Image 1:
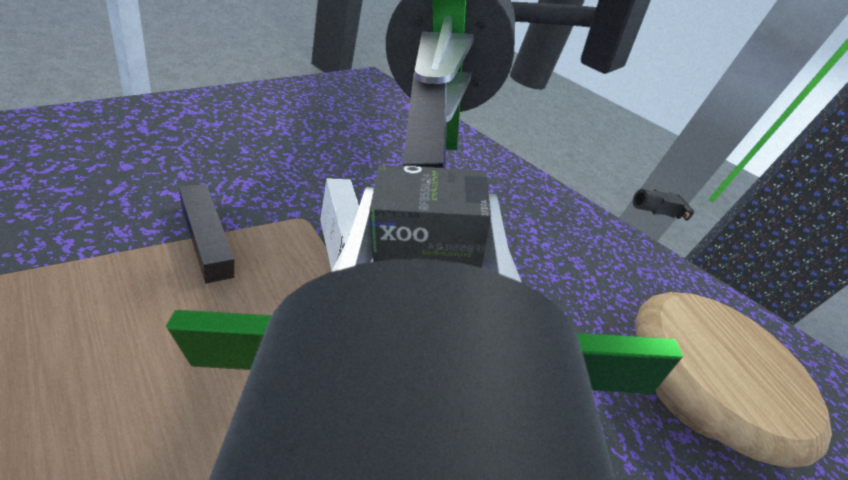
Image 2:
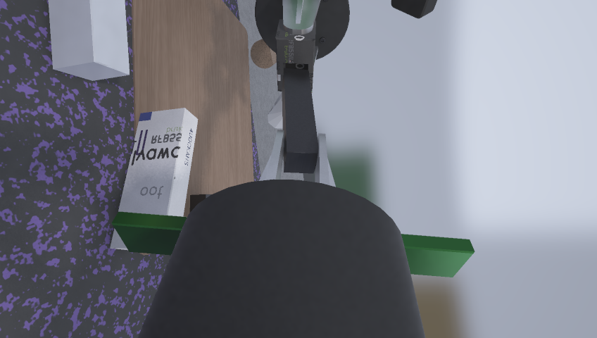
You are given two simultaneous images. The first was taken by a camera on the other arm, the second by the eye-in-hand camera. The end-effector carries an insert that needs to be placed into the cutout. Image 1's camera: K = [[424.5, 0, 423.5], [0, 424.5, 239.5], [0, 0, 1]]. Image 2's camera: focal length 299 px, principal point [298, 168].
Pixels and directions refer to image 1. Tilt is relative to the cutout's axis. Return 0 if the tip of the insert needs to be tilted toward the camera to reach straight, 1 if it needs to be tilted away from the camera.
0
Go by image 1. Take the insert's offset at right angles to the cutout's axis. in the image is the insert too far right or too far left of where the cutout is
too far right
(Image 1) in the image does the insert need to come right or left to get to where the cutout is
left
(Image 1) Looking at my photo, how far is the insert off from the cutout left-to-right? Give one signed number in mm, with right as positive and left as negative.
+2 mm
